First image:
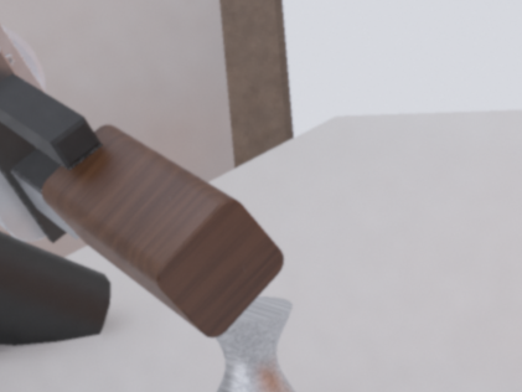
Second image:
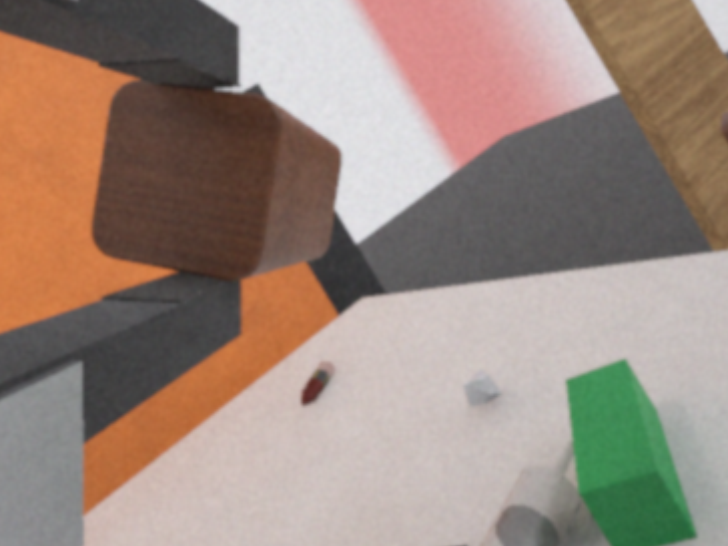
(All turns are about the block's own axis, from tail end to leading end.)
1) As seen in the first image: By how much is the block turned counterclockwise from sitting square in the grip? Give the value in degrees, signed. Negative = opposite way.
9
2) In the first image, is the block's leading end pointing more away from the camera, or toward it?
toward
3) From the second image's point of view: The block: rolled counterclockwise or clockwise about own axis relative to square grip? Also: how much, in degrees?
9° clockwise
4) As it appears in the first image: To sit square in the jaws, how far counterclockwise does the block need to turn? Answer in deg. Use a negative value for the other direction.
-9
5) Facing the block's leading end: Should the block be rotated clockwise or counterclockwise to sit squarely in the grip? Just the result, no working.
clockwise
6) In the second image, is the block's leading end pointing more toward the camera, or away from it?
away
